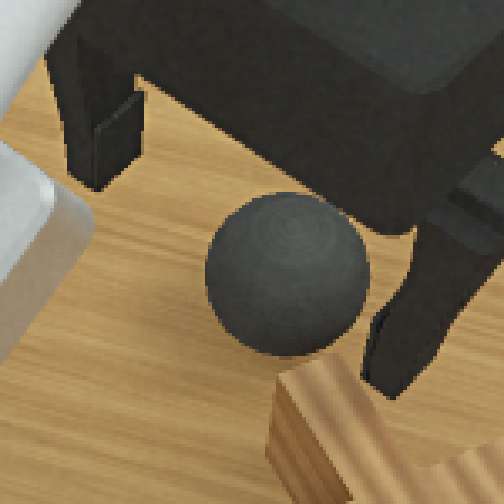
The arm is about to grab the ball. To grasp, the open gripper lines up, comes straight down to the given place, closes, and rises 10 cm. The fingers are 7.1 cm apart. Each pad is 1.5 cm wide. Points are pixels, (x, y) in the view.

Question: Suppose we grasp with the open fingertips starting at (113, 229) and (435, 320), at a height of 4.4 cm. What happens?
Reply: The fingers miss it, and close on air.
